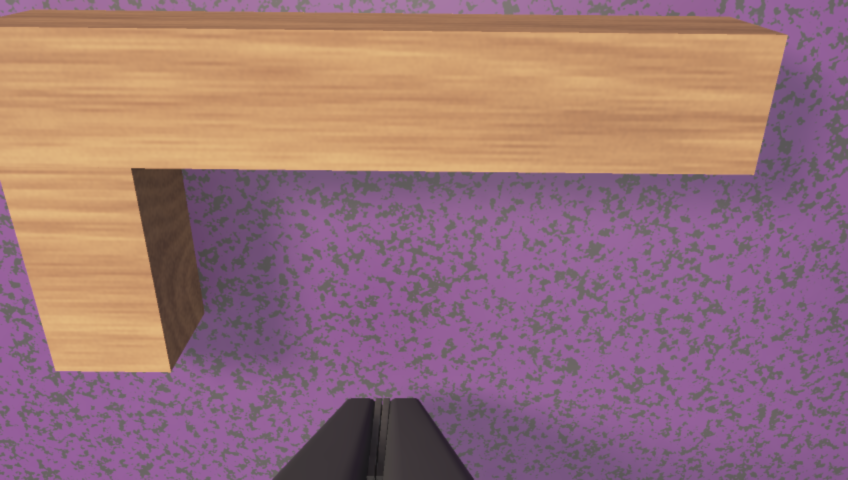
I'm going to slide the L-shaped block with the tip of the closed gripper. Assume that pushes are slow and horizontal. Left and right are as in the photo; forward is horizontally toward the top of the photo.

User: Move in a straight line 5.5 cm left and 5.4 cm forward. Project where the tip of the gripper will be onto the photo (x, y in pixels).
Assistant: (41, 168)

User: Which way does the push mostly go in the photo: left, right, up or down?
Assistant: left

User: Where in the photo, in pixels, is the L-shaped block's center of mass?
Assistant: (306, 132)

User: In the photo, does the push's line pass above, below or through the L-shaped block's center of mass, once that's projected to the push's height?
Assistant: Below it

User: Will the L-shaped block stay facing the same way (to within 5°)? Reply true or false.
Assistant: false

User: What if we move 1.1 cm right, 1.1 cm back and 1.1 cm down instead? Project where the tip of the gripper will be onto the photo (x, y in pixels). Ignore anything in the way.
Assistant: (437, 427)

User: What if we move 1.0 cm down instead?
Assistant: (387, 390)
